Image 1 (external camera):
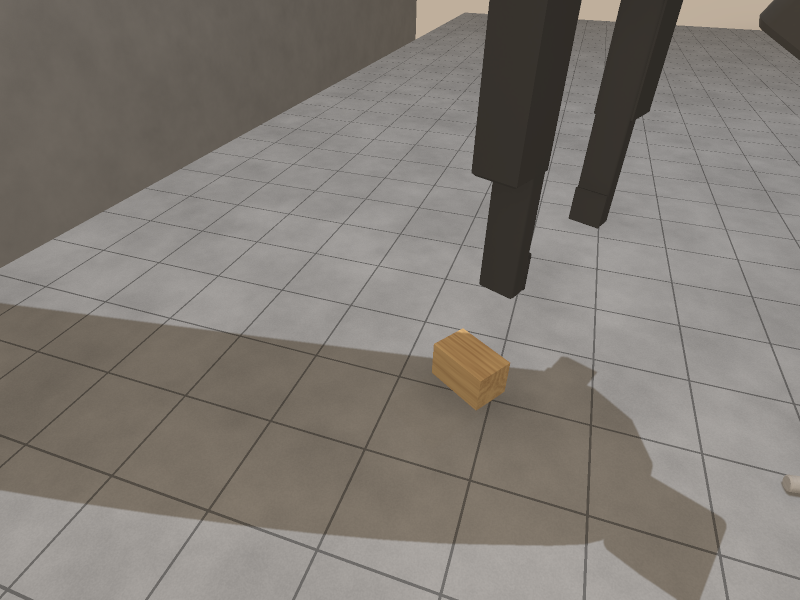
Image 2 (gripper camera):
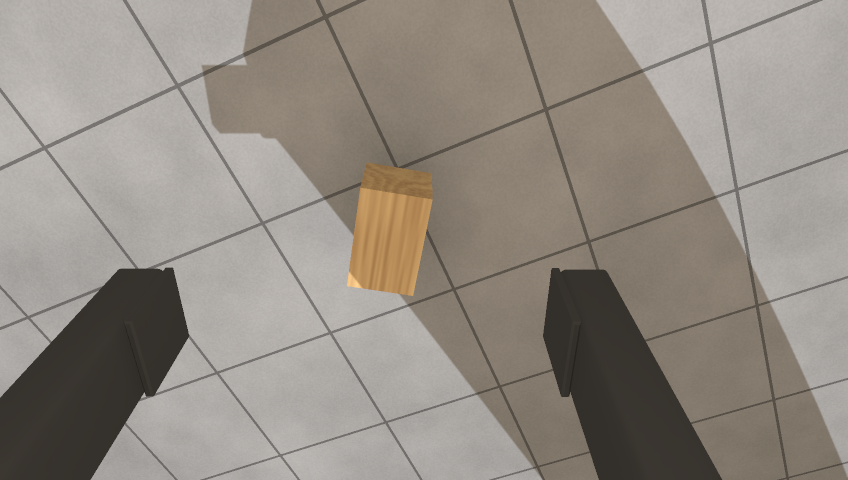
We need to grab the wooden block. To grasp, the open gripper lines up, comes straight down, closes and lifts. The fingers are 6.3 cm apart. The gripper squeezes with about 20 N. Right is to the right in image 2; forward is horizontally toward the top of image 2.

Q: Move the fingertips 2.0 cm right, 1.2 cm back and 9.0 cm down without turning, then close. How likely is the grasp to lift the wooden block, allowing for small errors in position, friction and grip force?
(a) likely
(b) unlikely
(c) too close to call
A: b
